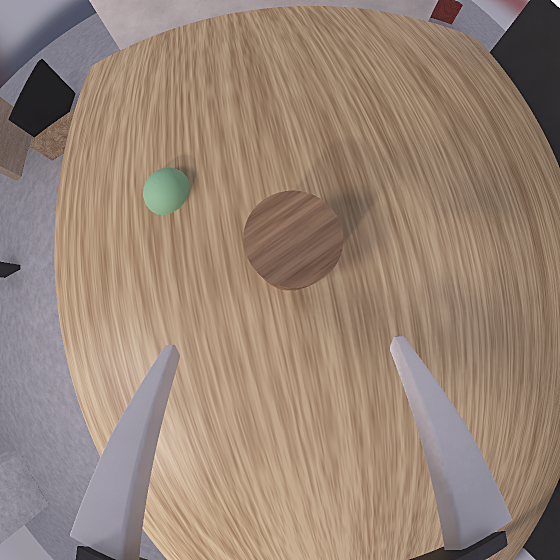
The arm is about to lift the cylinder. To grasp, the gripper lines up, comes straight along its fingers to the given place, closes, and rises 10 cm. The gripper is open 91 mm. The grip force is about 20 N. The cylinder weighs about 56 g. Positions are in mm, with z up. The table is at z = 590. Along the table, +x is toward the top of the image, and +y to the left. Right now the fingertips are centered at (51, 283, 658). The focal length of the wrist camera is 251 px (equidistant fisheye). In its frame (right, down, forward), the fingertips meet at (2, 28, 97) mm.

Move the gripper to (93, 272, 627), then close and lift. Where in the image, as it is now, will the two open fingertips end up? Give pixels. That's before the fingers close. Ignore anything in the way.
(220, 260) and (385, 255)

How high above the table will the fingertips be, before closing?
37 mm

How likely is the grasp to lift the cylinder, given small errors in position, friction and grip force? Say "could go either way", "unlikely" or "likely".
likely

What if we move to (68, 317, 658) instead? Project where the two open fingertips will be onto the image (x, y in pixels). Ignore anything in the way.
(114, 306) and (313, 302)

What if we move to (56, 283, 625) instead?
(201, 329) and (366, 323)
